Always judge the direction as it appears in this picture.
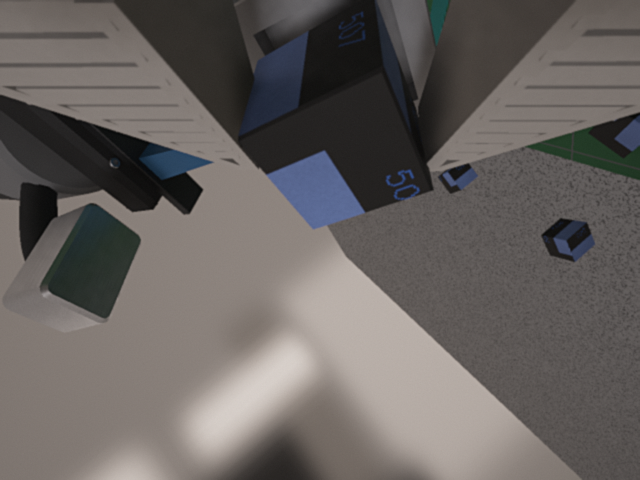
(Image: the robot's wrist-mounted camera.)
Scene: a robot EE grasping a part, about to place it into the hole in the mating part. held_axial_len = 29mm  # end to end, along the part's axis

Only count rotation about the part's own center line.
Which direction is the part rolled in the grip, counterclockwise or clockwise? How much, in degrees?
Counterclockwise, 27.1 degrees
